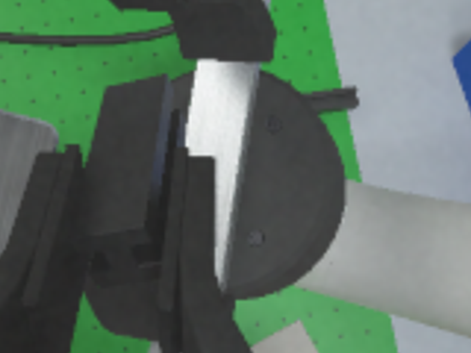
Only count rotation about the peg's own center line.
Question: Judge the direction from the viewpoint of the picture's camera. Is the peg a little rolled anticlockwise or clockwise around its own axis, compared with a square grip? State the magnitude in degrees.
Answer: 17° anticlockwise

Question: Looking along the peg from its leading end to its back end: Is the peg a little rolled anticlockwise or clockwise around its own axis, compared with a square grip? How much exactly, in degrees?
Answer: 17° clockwise

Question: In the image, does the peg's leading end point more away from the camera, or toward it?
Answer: away

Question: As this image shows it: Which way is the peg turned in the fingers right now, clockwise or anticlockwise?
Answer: anticlockwise

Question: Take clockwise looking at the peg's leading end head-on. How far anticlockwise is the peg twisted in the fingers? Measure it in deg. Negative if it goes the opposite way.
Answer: -17
